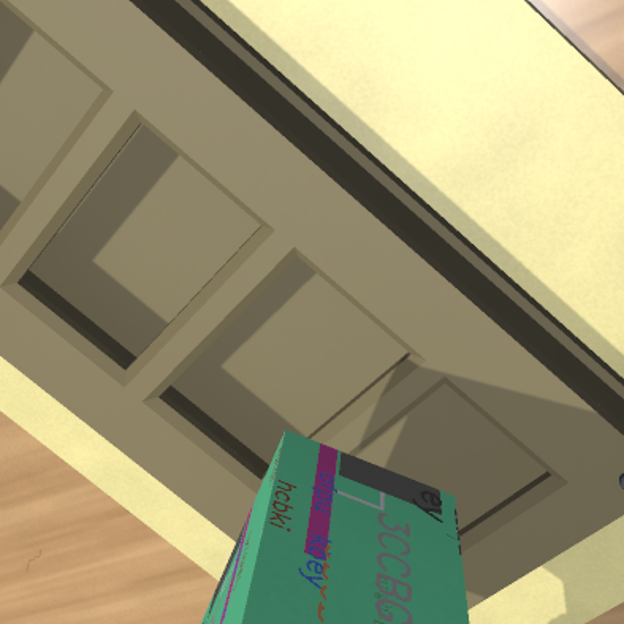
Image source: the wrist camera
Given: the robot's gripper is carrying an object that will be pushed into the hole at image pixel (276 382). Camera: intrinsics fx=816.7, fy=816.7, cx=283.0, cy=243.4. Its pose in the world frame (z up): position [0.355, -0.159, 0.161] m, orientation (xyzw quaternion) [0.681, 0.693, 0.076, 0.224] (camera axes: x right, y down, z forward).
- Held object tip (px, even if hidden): (317, 568)
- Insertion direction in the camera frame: [0.21, -0.41, 0.89]
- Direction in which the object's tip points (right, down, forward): [0.12, -0.33, 0.94]
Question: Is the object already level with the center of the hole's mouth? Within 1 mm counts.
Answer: No
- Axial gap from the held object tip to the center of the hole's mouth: 32.9 mm
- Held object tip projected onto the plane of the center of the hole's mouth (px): (345, 439)
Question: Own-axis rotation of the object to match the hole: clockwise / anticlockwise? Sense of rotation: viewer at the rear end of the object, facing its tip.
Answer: Clockwise
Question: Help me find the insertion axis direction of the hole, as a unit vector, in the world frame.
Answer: [0.00, 0.00, -1.00]
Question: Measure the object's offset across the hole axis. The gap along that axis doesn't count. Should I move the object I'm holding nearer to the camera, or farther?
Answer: I should move it nearer.
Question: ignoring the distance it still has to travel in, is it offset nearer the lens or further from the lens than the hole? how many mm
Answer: further from the lens, 8.0 mm
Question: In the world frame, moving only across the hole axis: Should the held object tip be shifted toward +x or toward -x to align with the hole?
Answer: -x
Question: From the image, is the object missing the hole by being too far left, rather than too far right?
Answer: No
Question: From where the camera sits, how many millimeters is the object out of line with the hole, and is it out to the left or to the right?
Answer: 16.0 mm, to the right
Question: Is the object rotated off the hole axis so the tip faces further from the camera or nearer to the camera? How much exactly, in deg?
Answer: Further, 6 degrees
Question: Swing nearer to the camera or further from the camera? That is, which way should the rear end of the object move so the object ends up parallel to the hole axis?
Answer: Further
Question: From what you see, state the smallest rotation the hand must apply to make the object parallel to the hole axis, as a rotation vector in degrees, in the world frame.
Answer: [5, 5, 0]
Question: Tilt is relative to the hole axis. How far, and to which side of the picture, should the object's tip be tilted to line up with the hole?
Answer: 3° to the right
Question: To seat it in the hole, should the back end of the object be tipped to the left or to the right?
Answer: left
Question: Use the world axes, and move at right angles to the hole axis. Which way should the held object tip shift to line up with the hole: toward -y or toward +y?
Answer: -y
